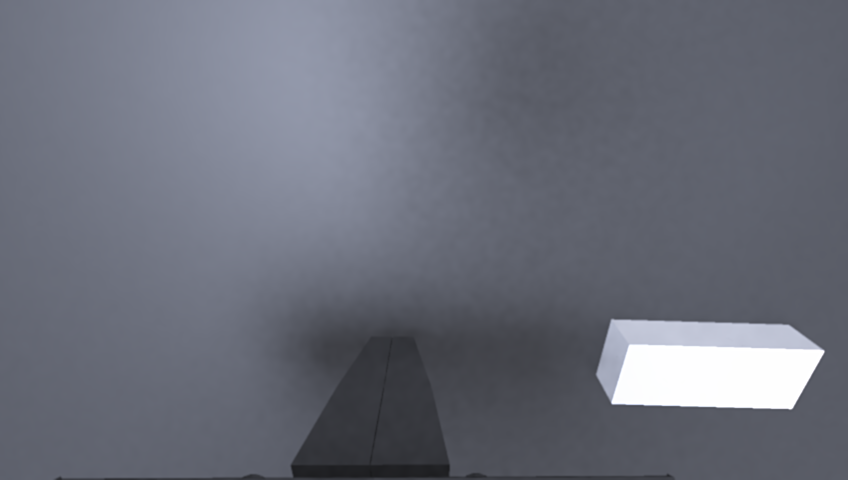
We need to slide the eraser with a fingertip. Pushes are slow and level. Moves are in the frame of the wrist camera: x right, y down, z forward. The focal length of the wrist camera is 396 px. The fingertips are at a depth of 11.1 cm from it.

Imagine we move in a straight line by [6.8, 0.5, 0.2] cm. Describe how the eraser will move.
It slides along with almost no turn.
